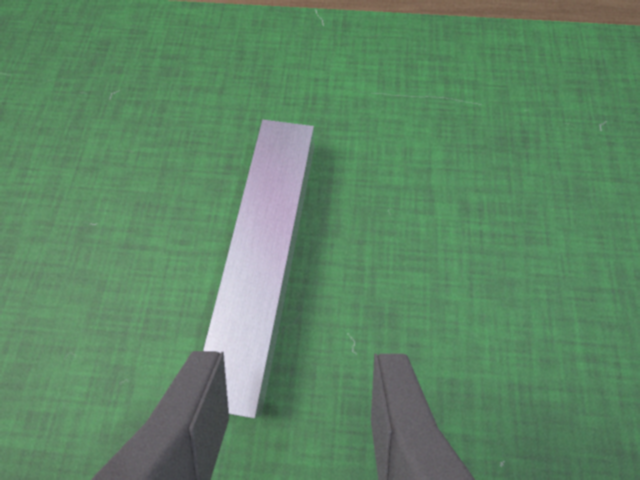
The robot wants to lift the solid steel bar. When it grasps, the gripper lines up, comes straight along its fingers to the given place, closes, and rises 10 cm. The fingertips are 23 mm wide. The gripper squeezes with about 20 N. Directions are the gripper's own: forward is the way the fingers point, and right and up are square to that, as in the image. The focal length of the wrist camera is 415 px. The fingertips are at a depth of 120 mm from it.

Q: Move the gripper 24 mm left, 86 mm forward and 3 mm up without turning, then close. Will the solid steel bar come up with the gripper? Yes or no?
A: Yes

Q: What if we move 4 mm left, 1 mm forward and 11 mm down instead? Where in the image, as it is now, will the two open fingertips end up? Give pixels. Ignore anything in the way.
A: (215, 411) and (355, 413)

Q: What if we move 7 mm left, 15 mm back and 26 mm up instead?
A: (175, 335) and (354, 337)
